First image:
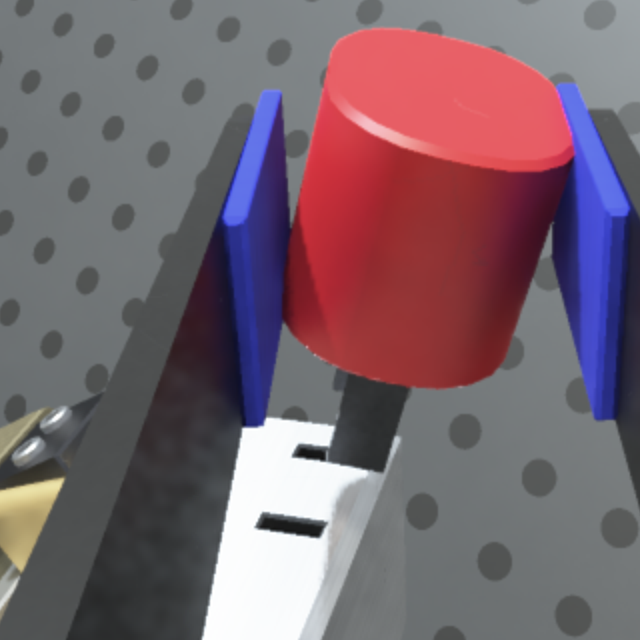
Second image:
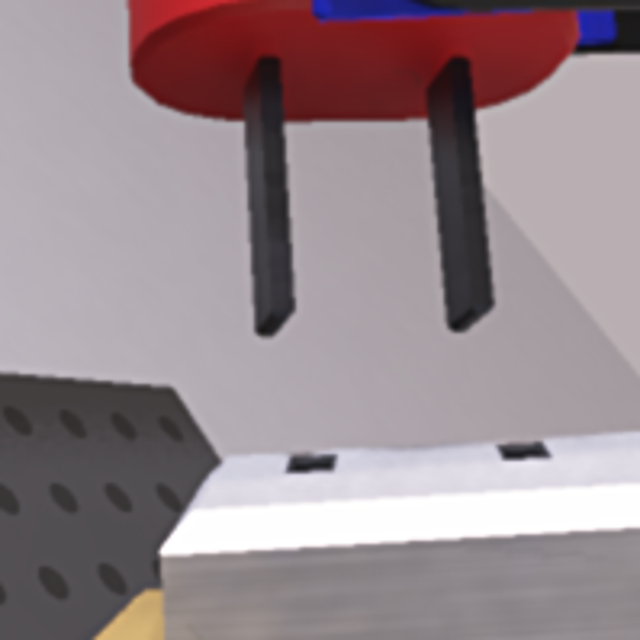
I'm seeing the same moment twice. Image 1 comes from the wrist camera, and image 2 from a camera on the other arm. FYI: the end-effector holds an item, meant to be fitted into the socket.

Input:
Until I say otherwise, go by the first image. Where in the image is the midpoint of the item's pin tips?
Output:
[356, 427]
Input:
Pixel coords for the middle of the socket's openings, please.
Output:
[308, 488]
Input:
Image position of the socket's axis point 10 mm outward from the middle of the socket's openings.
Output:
[303, 415]
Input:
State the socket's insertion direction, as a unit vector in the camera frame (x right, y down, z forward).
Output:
[0.03, 0.91, 0.41]
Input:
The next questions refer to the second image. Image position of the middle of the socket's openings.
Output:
[417, 457]
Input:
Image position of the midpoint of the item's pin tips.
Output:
[374, 325]
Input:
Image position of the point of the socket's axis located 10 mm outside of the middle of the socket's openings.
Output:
[407, 288]
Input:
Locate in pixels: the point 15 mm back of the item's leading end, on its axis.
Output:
[357, 100]
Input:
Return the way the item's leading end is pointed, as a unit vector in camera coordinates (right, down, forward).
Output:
[0.07, 0.91, -0.40]
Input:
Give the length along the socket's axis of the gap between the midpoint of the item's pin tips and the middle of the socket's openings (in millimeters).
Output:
8 mm
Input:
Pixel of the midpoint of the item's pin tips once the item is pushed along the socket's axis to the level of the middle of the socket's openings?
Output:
[381, 448]
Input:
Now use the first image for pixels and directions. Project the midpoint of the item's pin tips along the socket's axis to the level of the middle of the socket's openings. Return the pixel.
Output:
[359, 482]
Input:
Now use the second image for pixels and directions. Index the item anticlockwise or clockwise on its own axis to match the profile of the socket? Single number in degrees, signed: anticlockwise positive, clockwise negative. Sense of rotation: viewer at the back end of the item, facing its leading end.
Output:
-13.9
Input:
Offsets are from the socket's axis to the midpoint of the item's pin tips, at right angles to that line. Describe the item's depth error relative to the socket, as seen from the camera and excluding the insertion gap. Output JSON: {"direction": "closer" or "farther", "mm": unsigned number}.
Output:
{"direction": "farther", "mm": 5}
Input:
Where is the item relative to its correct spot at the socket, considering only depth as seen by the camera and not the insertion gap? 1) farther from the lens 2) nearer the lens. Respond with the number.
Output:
1
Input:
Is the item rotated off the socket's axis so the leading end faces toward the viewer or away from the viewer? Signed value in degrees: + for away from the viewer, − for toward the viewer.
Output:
-15.3
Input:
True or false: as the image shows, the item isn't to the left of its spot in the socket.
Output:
False
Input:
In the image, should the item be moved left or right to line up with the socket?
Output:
Right
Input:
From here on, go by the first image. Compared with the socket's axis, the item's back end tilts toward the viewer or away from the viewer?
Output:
Toward
